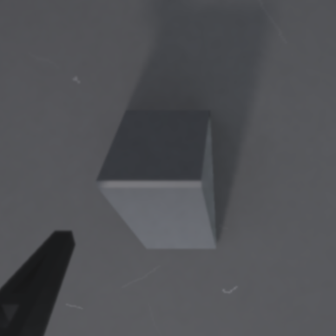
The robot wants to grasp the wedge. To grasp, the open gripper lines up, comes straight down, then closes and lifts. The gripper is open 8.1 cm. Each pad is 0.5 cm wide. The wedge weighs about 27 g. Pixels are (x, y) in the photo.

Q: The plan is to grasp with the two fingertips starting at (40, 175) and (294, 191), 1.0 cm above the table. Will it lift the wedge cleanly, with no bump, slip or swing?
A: Yes
